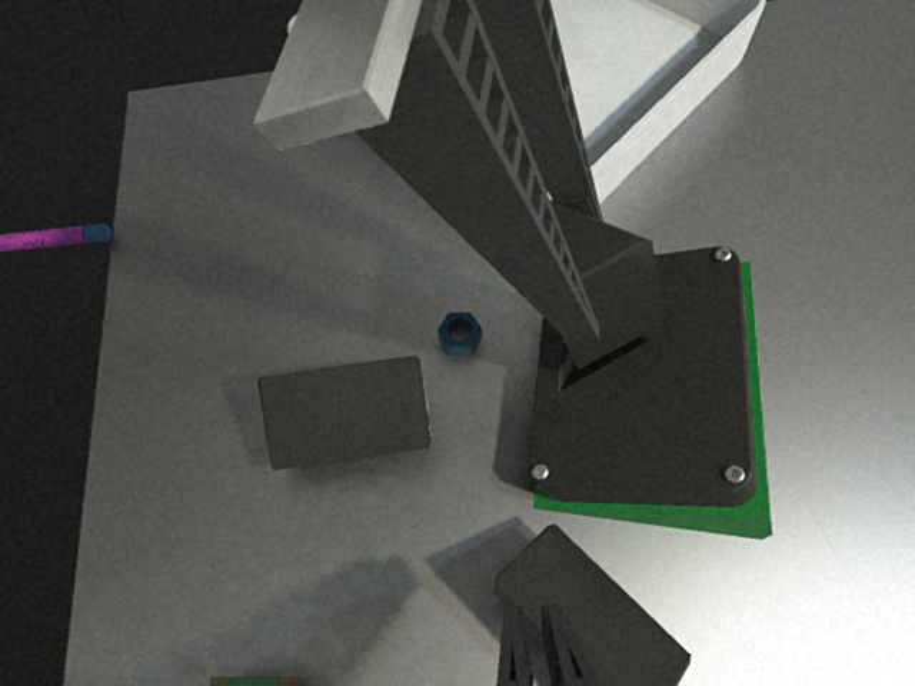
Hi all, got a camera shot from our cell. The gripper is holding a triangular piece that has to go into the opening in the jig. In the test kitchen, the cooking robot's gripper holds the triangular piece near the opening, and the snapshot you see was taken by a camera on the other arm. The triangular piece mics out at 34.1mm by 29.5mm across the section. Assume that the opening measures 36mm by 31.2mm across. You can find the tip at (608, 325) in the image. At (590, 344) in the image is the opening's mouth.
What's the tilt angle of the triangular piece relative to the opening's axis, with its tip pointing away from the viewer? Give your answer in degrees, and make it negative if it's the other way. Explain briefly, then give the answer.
If it were straight, the triangular piece would be seen about 33° from end-on
It's seen about 25° from end-on
Its tail end leans 33 - 25 = 8° toward the viewer, so its tip points away from the viewer
So: 8
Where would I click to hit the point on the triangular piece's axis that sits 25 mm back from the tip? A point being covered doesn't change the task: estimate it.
(598, 296)
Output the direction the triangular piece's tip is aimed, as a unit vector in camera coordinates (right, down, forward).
[0.34, 0.37, 0.86]
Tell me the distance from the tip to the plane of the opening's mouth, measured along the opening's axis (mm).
5.8
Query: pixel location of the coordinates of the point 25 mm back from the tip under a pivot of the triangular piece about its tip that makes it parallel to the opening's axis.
(590, 289)
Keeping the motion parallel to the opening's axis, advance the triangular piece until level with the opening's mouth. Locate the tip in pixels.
(612, 333)
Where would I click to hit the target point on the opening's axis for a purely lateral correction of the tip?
(586, 337)
